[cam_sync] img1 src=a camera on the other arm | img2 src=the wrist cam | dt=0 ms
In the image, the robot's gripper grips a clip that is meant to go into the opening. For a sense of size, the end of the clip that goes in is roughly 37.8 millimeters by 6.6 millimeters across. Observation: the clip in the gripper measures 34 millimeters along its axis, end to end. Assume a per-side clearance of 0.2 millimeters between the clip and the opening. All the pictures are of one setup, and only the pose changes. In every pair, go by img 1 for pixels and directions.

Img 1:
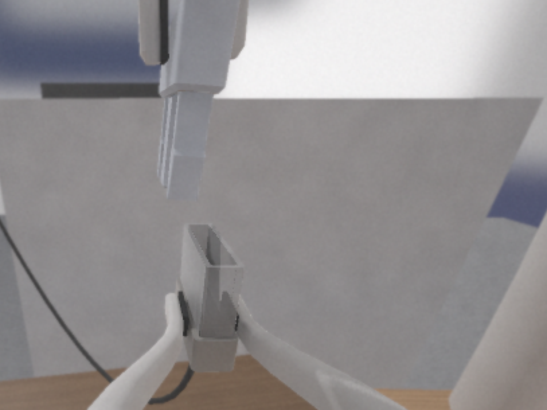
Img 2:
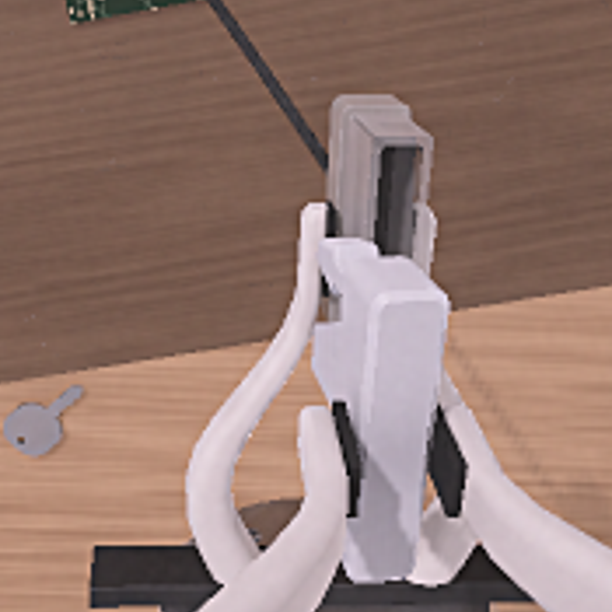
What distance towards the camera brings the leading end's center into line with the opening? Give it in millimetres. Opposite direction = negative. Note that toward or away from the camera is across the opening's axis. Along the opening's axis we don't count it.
-10
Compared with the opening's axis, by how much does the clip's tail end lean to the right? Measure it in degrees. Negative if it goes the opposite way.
4.1
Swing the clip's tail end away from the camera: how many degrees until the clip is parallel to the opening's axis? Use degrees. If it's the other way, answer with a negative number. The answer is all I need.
-0.7
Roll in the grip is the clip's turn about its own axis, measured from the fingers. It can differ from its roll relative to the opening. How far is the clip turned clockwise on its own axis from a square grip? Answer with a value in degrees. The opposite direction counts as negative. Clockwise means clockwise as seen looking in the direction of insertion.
0.0
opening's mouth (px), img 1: x=209, y=241

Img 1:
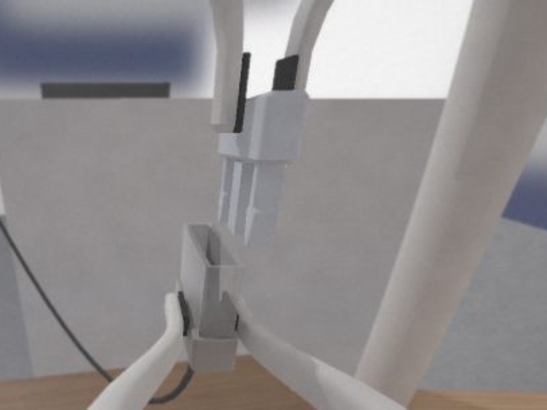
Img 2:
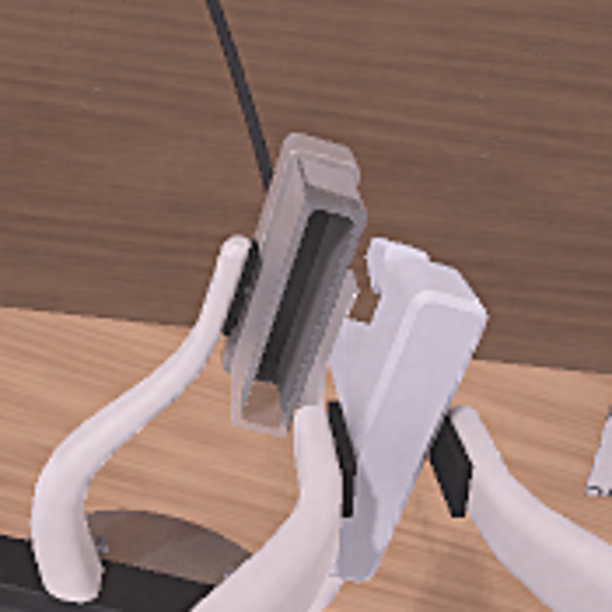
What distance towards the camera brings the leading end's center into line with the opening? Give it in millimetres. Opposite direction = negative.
4
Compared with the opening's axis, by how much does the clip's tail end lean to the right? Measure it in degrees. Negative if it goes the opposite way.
-0.9
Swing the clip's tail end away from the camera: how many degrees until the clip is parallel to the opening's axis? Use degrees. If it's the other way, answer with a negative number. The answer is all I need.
-2.9
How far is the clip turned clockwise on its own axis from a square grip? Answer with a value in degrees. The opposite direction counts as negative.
15.3
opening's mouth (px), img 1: x=209, y=241

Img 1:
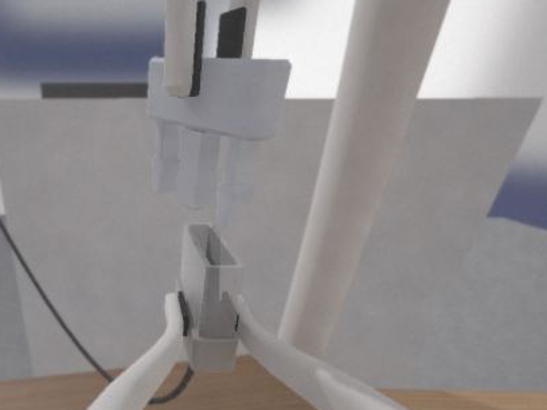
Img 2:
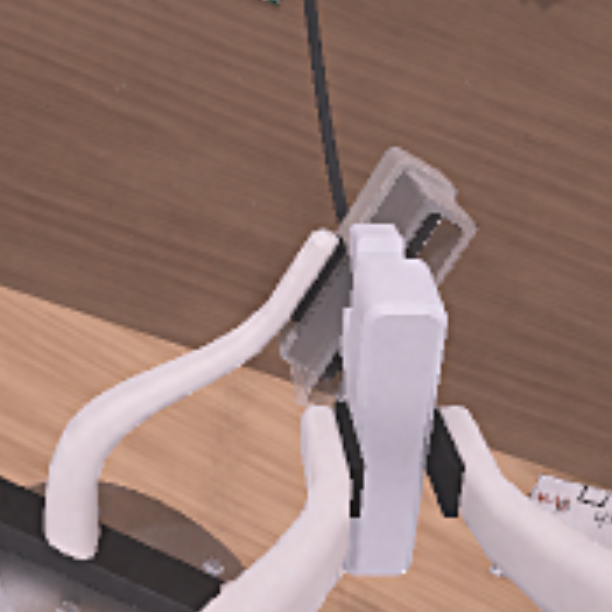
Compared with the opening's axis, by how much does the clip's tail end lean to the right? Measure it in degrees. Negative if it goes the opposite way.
2.3
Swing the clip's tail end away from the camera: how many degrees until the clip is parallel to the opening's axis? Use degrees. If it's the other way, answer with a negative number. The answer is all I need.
5.8
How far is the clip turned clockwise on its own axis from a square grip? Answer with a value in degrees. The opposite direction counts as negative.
-0.7
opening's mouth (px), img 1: x=209, y=241

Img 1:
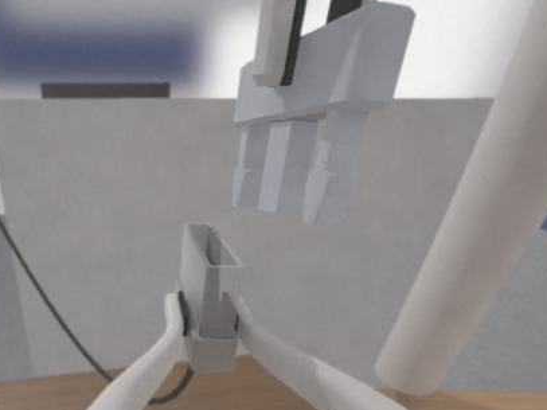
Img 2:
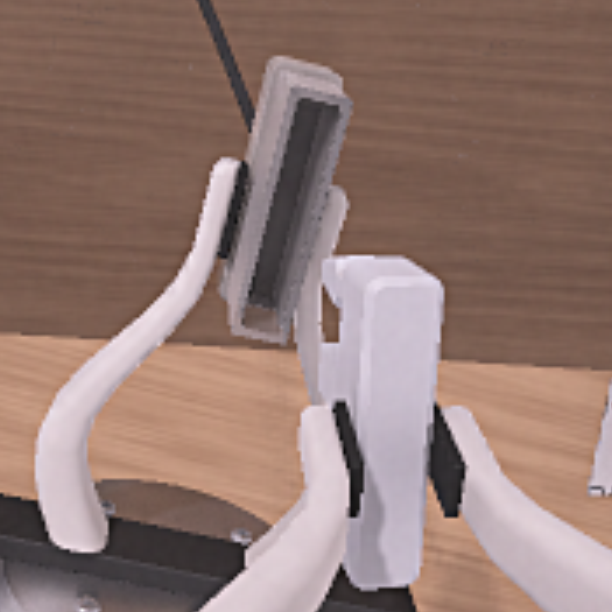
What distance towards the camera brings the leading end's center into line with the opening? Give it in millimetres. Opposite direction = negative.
-13
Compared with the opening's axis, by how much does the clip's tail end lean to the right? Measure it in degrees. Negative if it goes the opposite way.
0.1
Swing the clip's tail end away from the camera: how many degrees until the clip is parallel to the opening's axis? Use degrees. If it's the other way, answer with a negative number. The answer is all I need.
-7.2
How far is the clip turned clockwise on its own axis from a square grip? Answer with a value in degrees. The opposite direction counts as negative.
-0.3
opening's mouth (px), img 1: x=209, y=241
